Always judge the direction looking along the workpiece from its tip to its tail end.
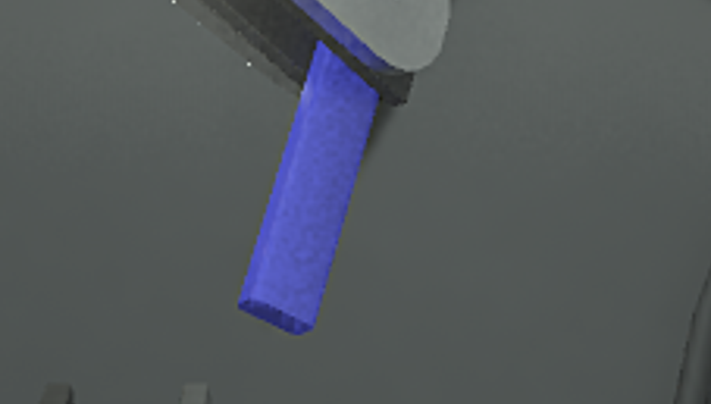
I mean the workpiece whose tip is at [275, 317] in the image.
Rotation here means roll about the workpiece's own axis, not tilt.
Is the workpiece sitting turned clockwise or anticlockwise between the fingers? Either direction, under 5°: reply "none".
Anticlockwise
